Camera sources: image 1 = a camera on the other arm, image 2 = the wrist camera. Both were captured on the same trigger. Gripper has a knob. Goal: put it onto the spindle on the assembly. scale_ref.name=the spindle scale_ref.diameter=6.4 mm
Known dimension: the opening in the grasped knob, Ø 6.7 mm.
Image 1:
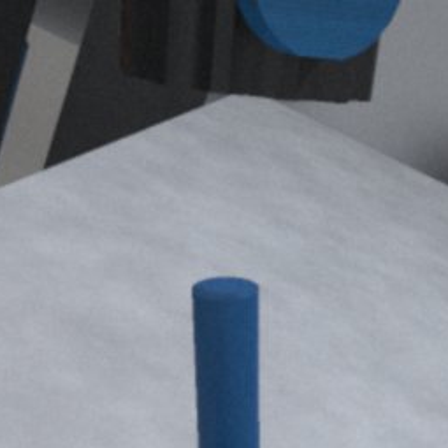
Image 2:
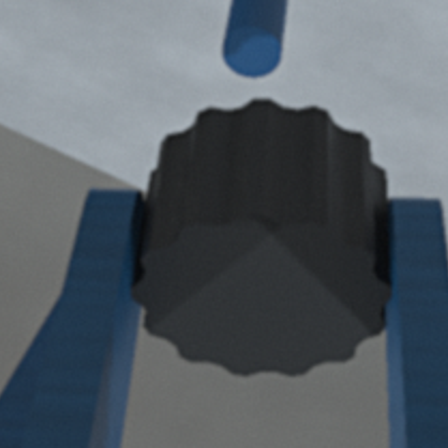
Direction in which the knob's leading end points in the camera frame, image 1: [-0.10, 0.90, 0.43]
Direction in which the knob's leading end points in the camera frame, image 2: [0.03, -0.68, 0.73]
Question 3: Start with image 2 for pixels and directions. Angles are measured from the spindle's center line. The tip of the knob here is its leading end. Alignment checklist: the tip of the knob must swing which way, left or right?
right
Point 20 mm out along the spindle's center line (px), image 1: (220, 63)
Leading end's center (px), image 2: (268, 185)
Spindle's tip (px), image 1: (225, 288)
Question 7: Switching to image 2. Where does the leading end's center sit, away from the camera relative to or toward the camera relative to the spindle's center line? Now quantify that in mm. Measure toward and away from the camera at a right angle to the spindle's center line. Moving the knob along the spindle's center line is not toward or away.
3.1 mm away
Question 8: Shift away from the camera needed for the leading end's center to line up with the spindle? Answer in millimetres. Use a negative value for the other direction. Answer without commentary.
-3.1
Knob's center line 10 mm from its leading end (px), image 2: (263, 268)
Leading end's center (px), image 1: (246, 84)
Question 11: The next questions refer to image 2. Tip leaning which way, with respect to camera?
Toward the camera.
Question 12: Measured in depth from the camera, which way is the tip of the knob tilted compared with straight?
Toward the camera
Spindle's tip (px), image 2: (251, 52)
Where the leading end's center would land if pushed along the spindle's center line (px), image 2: (280, 81)
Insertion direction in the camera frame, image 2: [0.06, -0.59, 0.81]
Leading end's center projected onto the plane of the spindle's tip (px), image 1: (247, 273)
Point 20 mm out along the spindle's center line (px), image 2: (232, 171)
